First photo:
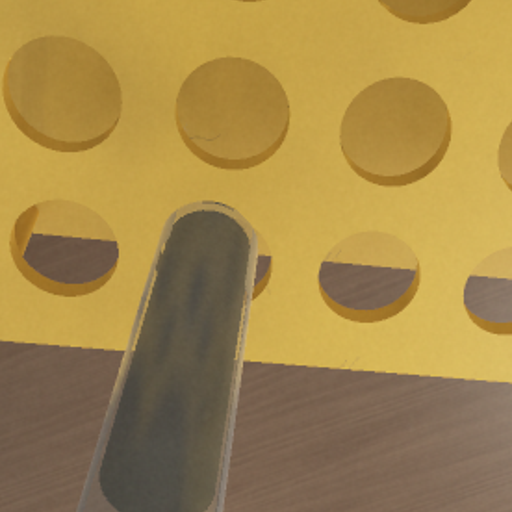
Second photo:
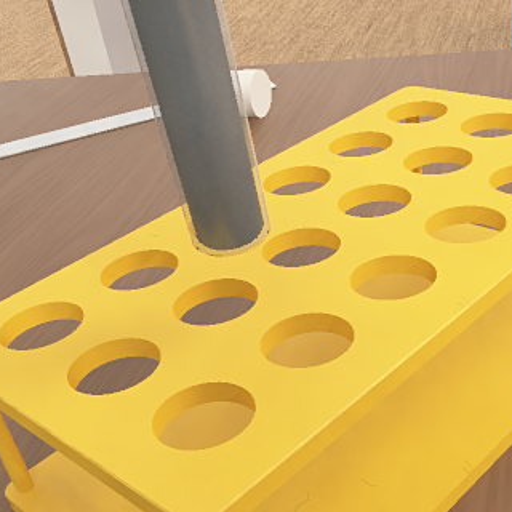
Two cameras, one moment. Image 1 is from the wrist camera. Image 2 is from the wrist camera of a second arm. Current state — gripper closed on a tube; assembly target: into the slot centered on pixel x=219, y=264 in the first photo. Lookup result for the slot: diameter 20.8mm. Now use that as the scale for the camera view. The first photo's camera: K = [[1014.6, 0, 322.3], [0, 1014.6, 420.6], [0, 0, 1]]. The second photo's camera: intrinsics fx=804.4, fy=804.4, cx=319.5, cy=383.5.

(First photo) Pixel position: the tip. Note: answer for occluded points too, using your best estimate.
[209, 243]

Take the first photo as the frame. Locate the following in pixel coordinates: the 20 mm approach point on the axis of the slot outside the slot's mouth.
[217, 315]

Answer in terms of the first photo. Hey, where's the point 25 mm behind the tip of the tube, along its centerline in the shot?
[192, 321]

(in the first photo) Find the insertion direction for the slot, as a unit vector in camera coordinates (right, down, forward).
[-0.06, -0.59, 0.81]

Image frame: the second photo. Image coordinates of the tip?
[232, 236]

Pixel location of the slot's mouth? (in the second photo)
[307, 339]

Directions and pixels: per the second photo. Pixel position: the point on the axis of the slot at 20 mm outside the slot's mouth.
[293, 258]

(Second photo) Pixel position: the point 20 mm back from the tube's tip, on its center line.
[209, 147]

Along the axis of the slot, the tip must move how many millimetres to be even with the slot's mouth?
22.2 mm

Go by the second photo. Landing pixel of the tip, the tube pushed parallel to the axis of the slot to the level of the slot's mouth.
[251, 324]

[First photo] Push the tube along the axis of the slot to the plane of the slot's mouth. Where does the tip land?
[213, 191]

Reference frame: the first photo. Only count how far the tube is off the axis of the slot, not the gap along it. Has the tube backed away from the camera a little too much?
No

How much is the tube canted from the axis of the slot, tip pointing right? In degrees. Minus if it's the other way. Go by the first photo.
4

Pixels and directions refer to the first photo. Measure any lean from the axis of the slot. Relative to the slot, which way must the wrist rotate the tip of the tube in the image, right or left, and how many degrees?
Left, 4 degrees

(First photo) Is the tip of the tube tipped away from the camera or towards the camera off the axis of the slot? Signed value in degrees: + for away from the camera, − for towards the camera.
-2

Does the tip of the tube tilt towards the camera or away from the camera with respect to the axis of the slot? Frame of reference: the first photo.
Towards

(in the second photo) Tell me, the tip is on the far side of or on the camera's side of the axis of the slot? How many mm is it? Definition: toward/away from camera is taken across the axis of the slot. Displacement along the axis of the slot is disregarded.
10.2 mm to the far side
